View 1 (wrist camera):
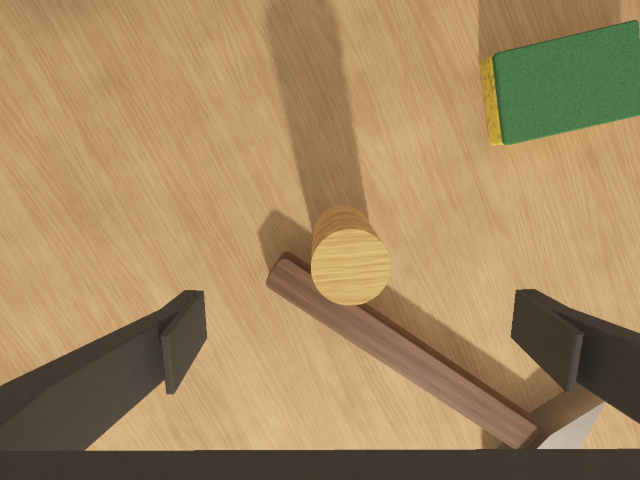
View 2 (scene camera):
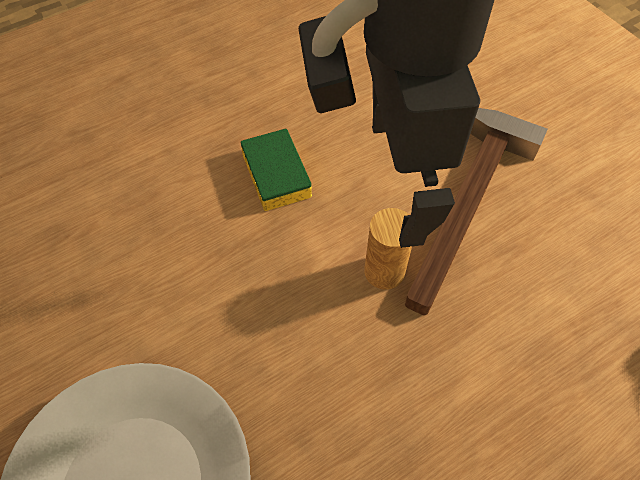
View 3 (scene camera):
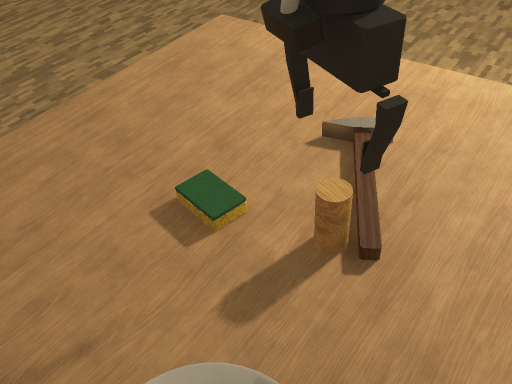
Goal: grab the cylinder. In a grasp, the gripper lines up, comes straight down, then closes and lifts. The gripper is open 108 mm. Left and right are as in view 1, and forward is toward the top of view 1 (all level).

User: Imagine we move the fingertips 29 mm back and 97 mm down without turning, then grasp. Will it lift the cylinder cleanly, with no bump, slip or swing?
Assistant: No.
